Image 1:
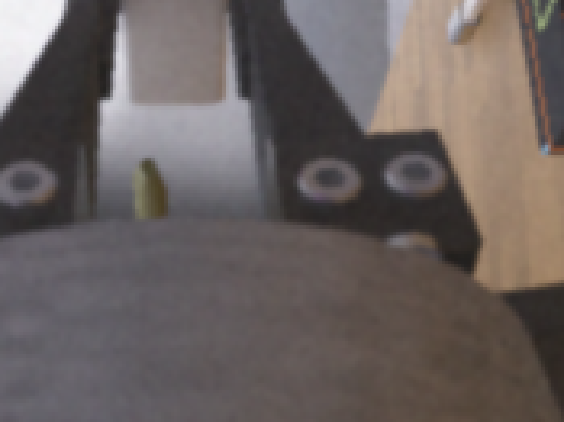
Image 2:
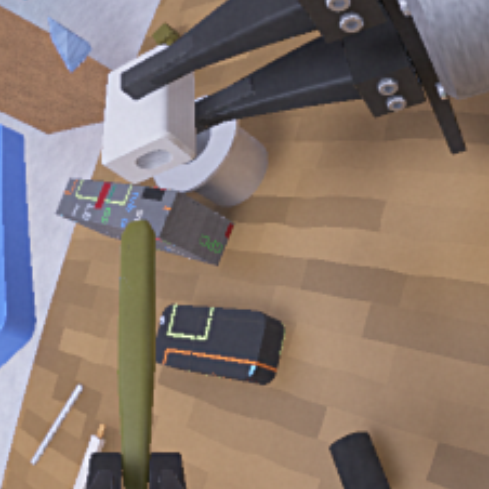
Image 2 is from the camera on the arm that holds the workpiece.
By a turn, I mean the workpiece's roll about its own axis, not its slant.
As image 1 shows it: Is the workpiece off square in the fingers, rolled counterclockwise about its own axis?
no

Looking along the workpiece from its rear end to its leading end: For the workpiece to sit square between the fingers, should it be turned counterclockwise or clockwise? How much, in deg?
clockwise, 24.0°

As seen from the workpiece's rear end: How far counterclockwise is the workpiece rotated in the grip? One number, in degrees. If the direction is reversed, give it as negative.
24.0
